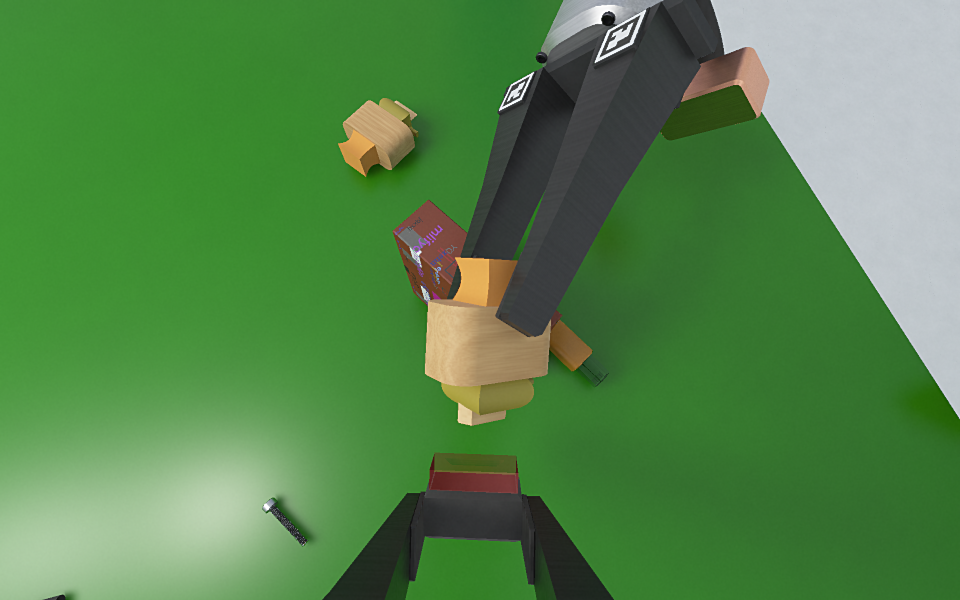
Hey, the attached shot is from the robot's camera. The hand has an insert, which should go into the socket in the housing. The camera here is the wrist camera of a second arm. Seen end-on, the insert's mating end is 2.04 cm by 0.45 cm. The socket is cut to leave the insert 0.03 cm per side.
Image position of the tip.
(485, 420)
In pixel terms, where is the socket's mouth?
(474, 462)
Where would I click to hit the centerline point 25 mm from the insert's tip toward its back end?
(489, 350)
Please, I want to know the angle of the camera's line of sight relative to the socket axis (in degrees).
65
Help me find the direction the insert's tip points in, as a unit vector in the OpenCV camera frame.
[-0.06, 1.00, 0.07]
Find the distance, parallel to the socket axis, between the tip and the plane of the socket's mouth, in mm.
14 mm
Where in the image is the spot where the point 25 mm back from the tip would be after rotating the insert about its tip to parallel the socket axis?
(486, 350)
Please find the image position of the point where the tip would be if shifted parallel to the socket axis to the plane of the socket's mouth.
(484, 458)
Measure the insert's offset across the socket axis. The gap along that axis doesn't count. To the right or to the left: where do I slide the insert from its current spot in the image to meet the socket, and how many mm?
To the left, 3 mm
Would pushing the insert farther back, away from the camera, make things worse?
Yes
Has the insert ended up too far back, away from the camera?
Yes
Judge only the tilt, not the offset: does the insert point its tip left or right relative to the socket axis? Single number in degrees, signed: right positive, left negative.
-2
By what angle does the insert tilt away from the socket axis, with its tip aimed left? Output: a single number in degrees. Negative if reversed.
2
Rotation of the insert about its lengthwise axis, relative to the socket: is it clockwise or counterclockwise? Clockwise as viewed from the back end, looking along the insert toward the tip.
counterclockwise
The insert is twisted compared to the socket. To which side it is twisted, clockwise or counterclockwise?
Counterclockwise
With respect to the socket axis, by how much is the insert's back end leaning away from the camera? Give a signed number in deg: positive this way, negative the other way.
0
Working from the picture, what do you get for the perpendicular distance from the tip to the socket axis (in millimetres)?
5
